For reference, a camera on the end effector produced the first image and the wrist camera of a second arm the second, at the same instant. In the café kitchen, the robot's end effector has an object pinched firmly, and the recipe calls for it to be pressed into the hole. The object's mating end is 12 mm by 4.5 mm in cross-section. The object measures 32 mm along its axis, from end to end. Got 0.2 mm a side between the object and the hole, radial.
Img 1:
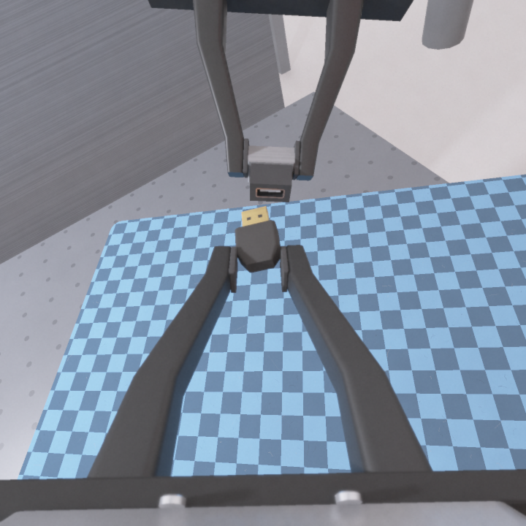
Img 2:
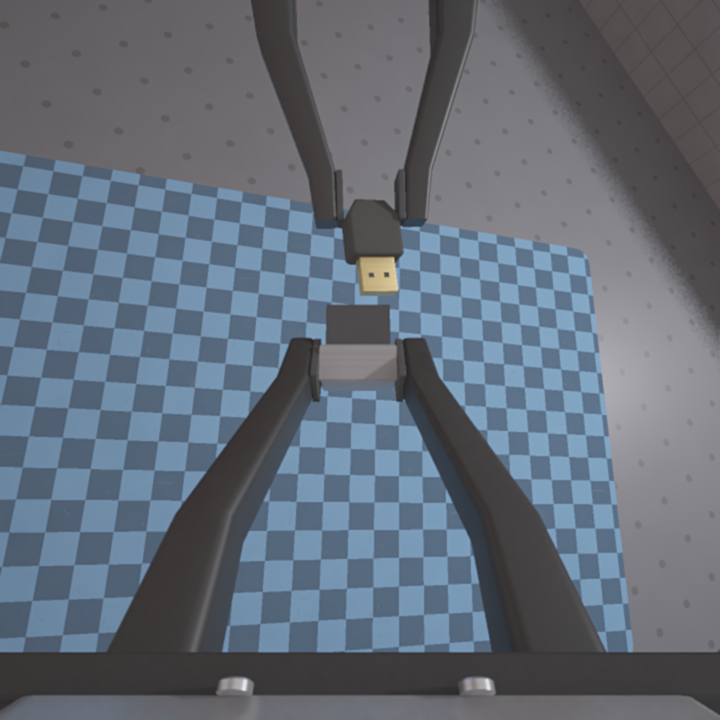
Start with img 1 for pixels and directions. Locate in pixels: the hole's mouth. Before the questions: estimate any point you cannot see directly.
x=270, y=193
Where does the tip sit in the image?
x=254, y=211
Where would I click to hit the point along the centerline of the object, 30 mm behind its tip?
x=260, y=262
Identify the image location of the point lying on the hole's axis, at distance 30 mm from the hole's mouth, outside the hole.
x=268, y=246
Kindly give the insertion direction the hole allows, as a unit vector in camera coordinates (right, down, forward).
[0.03, -0.86, 0.51]
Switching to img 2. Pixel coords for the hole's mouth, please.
x=358, y=311
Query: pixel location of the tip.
x=378, y=293
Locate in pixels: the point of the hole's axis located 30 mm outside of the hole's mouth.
x=358, y=227
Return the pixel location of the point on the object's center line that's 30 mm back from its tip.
x=368, y=209
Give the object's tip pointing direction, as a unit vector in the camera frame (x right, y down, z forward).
[0.11, 0.98, -0.16]
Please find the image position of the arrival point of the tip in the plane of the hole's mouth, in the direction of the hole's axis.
x=379, y=316
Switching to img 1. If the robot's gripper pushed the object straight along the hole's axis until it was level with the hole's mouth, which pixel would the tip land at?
x=255, y=198
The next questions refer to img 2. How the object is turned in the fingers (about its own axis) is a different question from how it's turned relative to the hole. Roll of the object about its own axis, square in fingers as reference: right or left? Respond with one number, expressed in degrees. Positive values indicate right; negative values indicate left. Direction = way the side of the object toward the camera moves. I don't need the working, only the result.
14
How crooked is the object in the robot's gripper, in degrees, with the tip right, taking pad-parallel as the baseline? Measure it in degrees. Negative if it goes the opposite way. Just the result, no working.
4
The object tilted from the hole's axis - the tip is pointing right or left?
Right
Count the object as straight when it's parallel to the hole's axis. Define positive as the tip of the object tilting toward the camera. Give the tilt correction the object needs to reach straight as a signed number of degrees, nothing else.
7
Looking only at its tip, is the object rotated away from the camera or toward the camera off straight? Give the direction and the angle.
Away from the camera, 7°
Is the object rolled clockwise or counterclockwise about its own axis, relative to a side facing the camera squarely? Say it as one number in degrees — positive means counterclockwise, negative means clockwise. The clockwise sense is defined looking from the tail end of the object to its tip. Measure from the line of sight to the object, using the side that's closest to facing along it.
20
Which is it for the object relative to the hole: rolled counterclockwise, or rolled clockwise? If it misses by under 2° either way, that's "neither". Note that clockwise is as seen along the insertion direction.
Counterclockwise
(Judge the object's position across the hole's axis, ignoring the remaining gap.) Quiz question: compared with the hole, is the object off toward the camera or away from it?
Away from it
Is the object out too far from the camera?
Yes
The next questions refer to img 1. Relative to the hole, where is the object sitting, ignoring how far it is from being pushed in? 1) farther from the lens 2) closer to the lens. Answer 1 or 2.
1
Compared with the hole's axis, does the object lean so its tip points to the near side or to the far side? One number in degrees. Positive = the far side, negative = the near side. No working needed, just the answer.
7
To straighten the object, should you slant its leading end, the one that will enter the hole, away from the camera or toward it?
toward
